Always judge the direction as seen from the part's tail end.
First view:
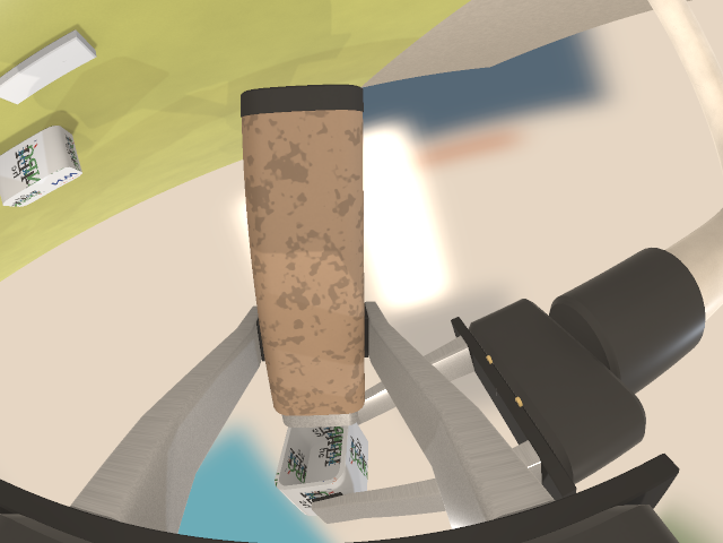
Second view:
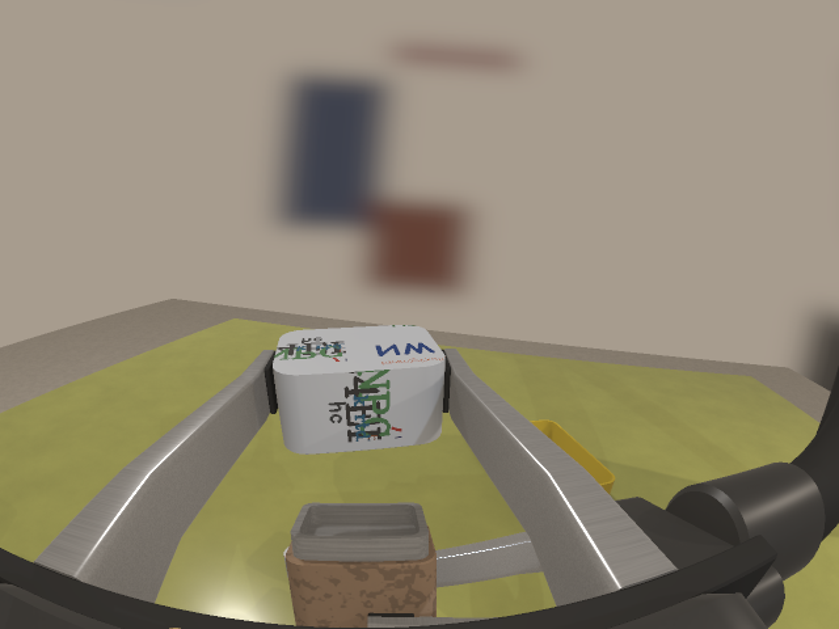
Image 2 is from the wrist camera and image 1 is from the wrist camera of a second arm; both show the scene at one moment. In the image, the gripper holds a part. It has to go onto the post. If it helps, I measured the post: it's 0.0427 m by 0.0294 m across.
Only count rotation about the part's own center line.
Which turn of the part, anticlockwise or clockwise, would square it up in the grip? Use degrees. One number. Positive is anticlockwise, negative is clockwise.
-8

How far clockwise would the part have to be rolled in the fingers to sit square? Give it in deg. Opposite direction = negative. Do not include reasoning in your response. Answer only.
8
